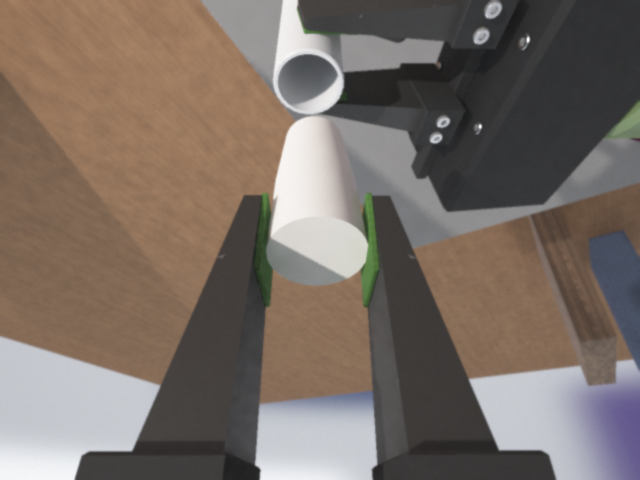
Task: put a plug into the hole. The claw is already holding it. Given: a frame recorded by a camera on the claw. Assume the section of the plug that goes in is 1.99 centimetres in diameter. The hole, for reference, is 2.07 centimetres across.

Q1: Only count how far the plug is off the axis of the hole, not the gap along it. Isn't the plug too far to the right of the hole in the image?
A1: Yes
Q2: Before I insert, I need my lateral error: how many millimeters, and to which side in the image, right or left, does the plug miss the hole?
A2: 2.1 mm, right
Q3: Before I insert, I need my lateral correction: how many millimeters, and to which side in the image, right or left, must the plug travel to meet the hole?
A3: 2.1 mm, left
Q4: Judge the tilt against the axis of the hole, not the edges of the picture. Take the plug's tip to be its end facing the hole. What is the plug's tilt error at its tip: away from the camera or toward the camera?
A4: The tip is off by 9° away from the camera.
